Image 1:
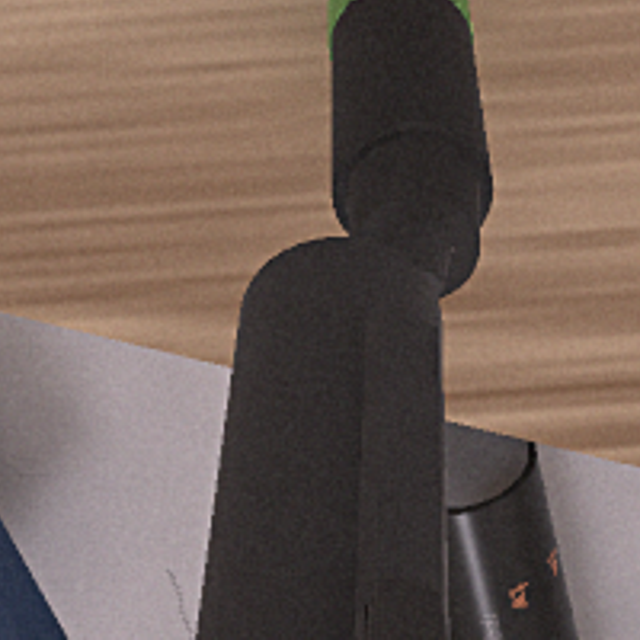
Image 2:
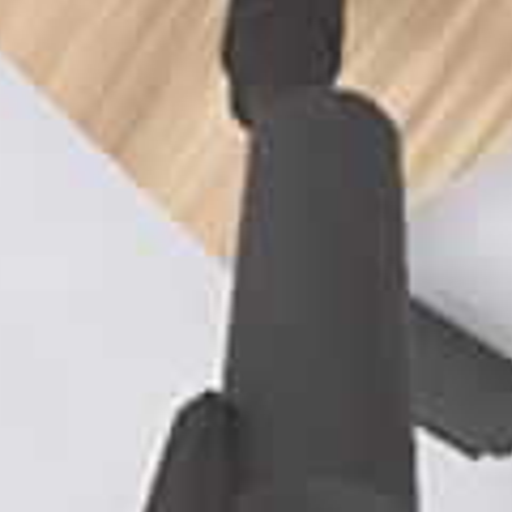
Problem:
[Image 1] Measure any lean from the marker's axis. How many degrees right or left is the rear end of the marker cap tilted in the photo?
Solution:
2° left.
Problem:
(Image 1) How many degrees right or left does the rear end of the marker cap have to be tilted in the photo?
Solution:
2° right.
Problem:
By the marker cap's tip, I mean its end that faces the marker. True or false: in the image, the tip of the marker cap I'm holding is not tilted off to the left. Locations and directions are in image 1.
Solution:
True
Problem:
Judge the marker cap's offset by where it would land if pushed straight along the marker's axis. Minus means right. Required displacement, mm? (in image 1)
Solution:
-7.4 mm
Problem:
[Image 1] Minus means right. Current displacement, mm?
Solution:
7.4 mm
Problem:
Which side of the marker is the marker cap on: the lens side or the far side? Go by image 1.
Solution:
the lens side
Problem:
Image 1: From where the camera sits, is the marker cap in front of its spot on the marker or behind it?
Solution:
in front
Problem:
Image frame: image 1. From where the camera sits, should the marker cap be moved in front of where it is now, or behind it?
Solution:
behind
